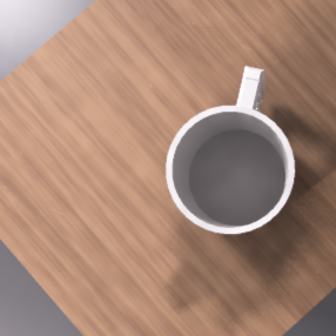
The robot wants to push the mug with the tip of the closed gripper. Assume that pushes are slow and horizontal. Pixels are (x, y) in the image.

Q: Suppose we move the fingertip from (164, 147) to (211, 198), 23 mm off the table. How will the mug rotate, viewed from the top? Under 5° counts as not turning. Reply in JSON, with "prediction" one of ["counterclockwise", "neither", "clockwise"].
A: {"prediction": "counterclockwise"}
